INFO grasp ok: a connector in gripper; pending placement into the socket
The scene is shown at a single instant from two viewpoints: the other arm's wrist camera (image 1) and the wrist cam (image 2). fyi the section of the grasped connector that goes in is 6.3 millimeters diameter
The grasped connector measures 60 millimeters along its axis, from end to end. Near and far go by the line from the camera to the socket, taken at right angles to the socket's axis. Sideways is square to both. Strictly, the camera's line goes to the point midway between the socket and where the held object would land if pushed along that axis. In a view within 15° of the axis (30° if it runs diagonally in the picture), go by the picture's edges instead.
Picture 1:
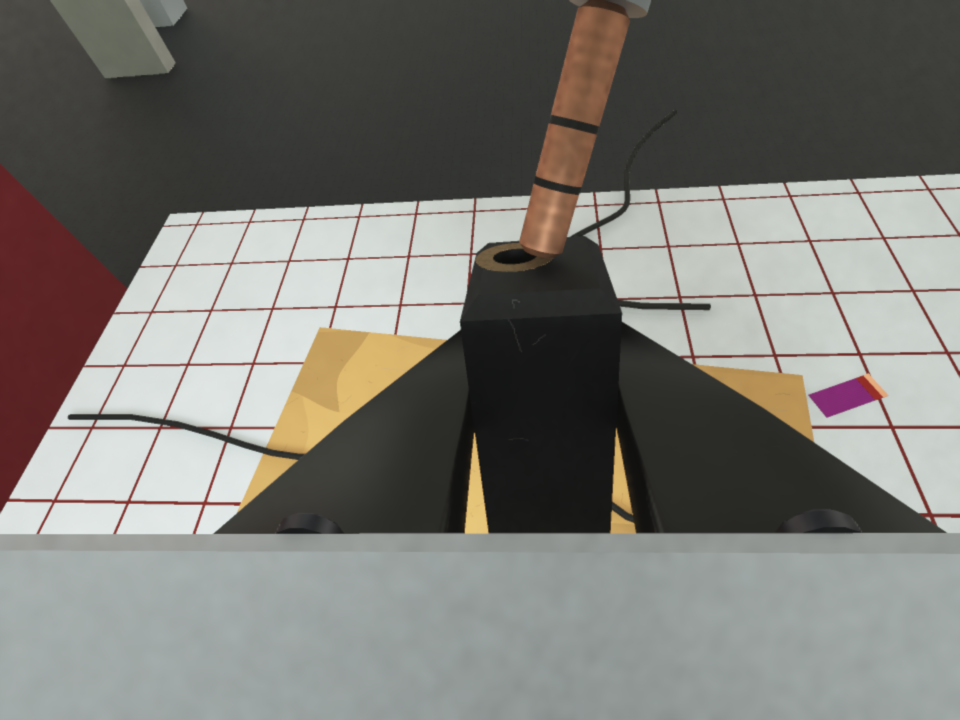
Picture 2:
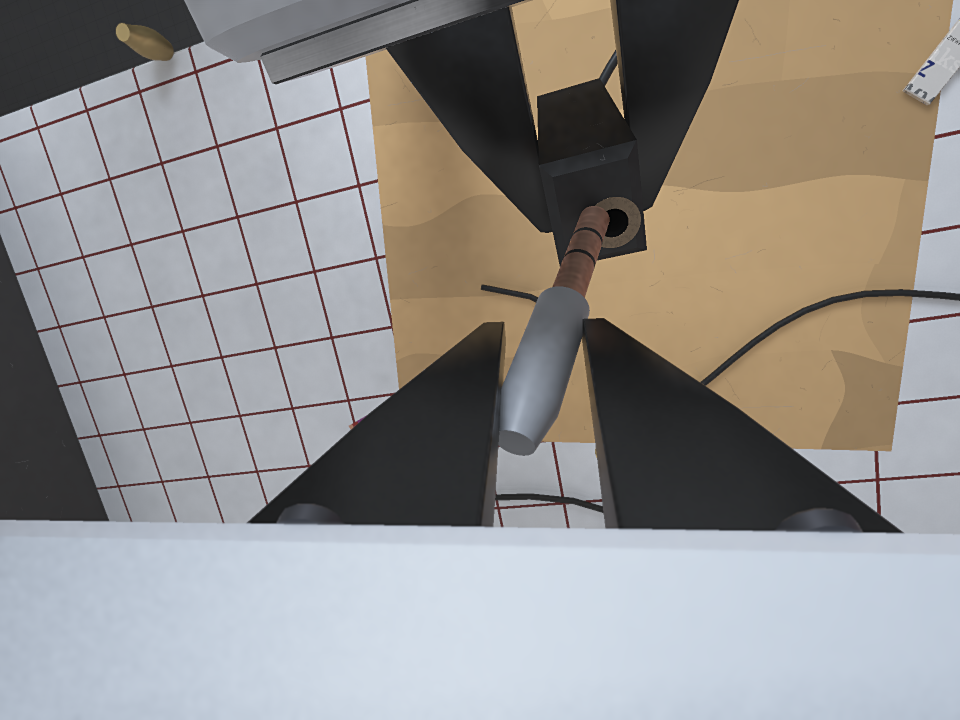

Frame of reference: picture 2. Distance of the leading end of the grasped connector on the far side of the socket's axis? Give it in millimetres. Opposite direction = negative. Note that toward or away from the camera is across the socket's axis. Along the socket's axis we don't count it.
-3
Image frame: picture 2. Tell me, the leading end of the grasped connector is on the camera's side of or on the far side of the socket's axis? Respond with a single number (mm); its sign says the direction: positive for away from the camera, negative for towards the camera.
-3
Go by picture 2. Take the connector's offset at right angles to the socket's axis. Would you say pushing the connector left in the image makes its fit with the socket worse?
Yes
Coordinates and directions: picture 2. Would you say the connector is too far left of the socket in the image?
Yes
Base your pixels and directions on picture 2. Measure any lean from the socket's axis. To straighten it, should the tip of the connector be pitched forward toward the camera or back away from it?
The tip should be pitched back away from the camera.
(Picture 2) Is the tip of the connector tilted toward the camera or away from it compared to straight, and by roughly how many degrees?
Toward the camera, 5°
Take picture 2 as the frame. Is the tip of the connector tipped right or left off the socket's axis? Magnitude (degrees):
18° right
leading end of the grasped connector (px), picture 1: (538, 253)
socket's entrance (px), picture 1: (514, 256)
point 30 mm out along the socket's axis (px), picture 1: (499, 16)
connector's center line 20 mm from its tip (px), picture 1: (580, 99)
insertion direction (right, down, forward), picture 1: [0.10, 0.85, 0.52]
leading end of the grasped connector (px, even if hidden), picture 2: (595, 216)
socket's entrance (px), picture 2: (613, 223)
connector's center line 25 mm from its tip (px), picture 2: (569, 289)
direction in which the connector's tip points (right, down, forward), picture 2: [0.33, -0.72, 0.61]
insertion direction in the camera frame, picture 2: [0.08, -0.61, 0.79]
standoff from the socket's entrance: 1 mm
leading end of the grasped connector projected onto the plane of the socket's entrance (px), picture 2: (594, 214)
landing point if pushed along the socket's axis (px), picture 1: (539, 262)
